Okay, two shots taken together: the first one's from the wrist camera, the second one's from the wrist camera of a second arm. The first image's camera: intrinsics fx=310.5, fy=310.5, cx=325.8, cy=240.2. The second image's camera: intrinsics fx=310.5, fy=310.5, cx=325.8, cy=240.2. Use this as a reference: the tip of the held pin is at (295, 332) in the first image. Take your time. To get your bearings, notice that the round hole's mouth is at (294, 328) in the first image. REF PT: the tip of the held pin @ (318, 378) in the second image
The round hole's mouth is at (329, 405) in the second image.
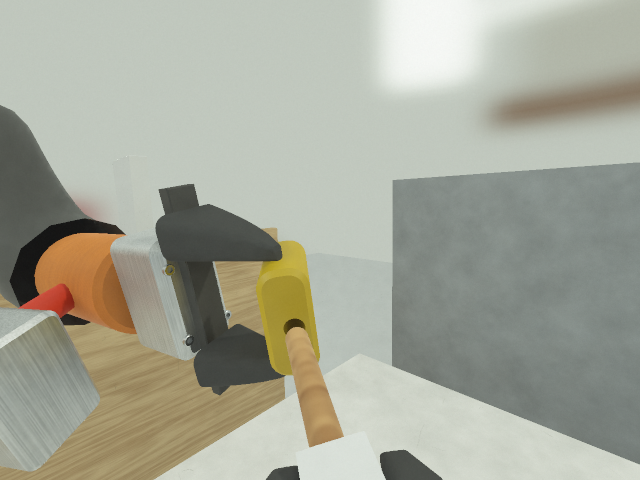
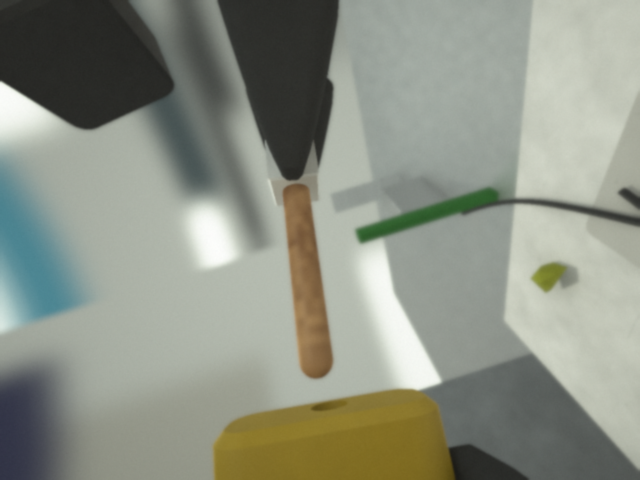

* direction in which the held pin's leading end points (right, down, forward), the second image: [0.14, 0.90, -0.42]
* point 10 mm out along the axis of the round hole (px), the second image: (322, 353)
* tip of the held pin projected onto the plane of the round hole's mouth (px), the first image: (295, 324)

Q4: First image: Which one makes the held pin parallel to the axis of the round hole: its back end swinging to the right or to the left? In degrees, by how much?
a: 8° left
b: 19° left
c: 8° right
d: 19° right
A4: a
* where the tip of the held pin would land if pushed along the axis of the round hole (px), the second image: (322, 406)

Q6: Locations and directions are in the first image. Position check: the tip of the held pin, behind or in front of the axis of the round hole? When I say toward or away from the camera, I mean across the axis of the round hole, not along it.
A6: in front

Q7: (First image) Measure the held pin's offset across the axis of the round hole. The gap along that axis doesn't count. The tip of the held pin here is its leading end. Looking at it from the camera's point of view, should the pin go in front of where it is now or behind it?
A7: behind
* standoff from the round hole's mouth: 5.2 mm
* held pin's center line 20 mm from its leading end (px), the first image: (306, 372)

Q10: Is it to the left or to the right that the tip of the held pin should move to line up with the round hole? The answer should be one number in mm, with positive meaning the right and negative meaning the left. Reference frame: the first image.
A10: -0.3
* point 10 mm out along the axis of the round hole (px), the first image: (294, 345)

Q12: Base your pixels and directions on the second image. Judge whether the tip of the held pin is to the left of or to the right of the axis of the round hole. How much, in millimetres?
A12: left, 1.5 mm

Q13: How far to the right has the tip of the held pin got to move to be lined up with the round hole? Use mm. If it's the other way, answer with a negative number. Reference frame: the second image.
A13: 1.5
